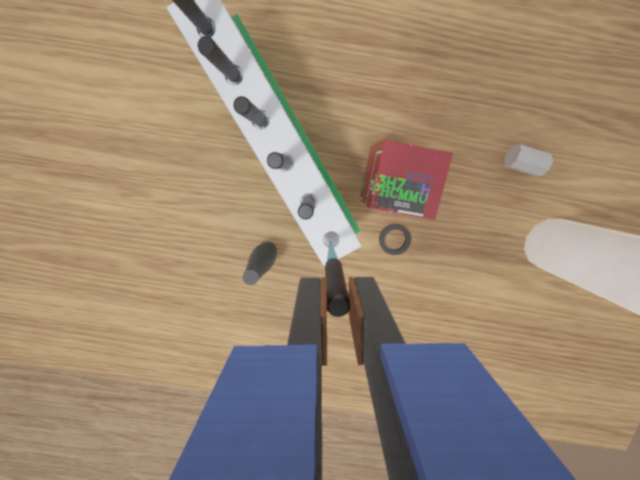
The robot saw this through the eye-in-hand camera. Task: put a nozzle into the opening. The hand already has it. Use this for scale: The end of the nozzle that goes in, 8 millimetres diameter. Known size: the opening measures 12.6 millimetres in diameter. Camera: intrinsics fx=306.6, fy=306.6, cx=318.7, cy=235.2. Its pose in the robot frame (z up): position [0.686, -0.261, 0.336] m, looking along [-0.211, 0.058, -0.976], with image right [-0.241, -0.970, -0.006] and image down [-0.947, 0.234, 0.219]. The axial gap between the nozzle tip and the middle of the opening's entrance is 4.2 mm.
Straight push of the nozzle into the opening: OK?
Yes. It's lined up and straight, so slide it straight in.
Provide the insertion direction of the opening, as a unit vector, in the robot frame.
[0.00, 0.00, -1.00]
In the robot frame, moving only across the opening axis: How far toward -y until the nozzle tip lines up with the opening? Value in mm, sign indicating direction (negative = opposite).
1
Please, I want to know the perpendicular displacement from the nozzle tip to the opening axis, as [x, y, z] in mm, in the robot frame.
[-0.2, -0.9, 0.0]
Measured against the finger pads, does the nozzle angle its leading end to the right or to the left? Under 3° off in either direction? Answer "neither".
neither
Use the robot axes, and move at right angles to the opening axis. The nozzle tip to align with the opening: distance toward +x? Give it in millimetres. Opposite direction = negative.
0
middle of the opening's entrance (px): (331, 239)
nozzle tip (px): (330, 241)
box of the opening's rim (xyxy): [322, 231, 340, 248]
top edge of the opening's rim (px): (331, 231)
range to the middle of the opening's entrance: 21.9 cm
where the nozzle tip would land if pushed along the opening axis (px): (330, 239)
